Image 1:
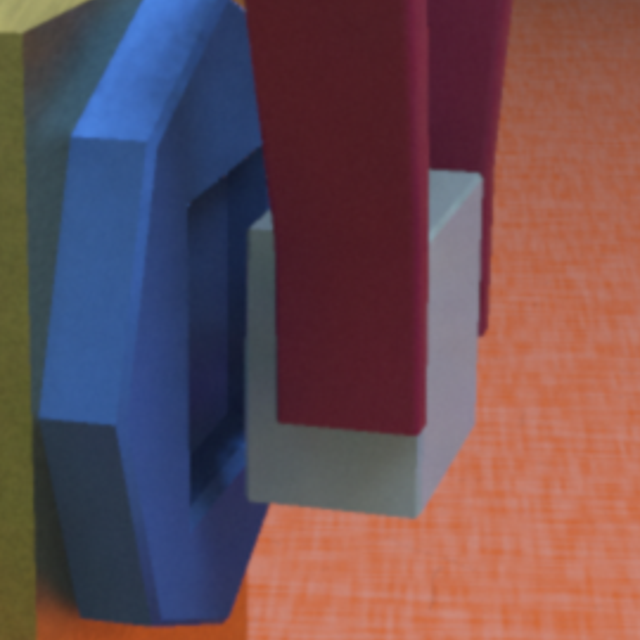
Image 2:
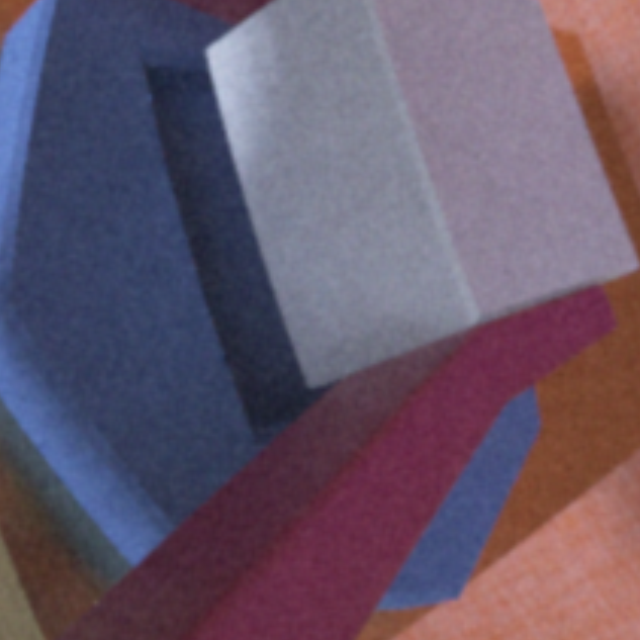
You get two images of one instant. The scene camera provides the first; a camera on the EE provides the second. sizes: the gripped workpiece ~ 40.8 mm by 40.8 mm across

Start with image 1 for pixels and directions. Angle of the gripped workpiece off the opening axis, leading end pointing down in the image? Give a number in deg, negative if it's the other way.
0
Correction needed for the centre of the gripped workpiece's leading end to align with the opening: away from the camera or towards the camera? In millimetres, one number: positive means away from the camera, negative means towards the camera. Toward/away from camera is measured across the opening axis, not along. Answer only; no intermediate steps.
0.2
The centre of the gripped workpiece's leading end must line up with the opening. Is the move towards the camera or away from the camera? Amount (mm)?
0.2 mm away
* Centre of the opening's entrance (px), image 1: x=236, y=322
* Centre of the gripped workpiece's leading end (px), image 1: x=282, y=325
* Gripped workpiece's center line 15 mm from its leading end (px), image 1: x=380, y=334
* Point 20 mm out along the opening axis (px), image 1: x=366, y=334
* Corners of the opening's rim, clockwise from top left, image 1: x=191, y=213, x=276, y=142, x=275, y=417, x=192, y=518
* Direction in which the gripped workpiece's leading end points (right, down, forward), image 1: [-0.96, -0.08, 0.27]
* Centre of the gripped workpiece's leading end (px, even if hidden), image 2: x=358, y=205
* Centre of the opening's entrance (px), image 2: x=324, y=223
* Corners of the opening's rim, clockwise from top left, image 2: x=152, y=59, x=377, y=76, x=473, y=349, x=261, y=428
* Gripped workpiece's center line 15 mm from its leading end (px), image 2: x=443, y=162
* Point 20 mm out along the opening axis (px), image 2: x=430, y=167
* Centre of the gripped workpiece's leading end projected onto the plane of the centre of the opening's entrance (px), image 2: x=323, y=224
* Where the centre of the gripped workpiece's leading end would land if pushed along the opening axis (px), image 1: x=236, y=321
